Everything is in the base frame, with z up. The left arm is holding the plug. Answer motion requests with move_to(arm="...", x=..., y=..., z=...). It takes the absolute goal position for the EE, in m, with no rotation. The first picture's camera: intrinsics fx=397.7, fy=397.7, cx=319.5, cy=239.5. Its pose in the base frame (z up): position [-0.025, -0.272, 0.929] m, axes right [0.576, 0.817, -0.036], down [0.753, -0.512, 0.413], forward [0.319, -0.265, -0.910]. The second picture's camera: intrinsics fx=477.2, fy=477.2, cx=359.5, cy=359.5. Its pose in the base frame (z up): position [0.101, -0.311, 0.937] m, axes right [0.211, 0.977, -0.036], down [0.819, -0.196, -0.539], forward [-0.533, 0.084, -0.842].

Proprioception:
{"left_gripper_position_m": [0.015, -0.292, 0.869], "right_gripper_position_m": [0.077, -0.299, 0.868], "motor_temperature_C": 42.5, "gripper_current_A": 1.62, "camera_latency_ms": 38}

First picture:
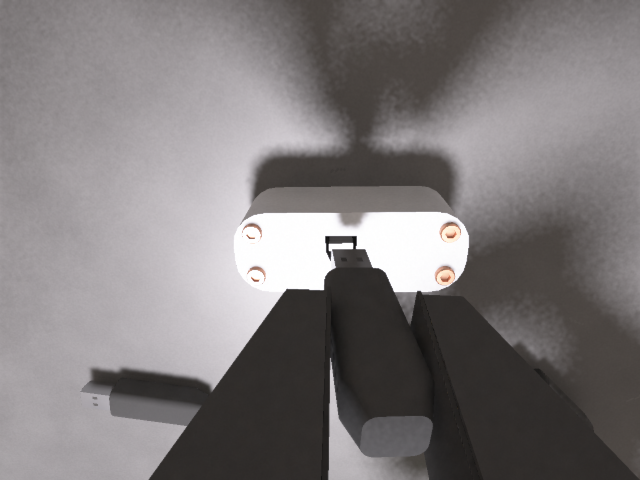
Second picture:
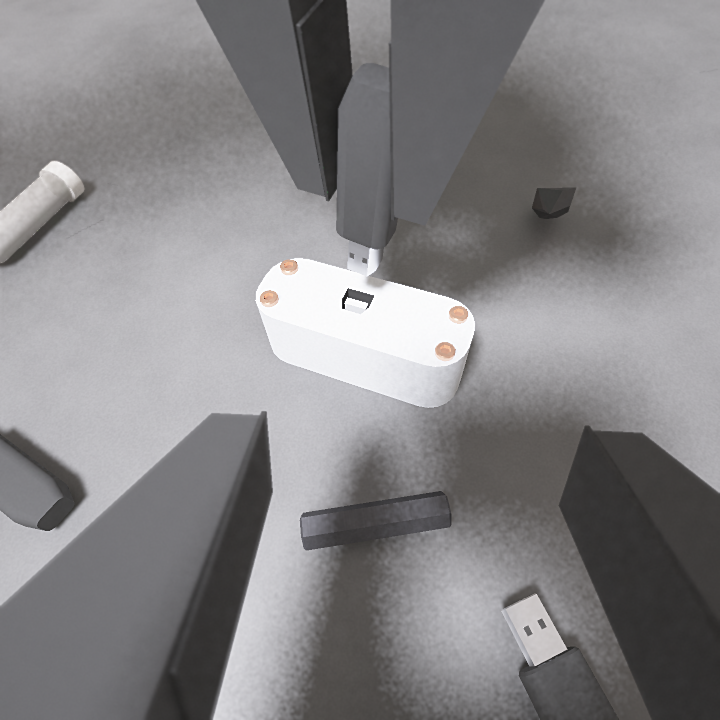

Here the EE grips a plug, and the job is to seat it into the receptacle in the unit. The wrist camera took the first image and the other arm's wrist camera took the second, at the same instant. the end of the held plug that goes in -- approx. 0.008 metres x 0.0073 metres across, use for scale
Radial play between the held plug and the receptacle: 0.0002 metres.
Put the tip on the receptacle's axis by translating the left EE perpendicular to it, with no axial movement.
move_to(arm="left", x=0.016, y=-0.295, z=0.869)
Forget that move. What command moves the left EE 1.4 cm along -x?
move_to(arm="left", x=0.001, y=-0.292, z=0.869)
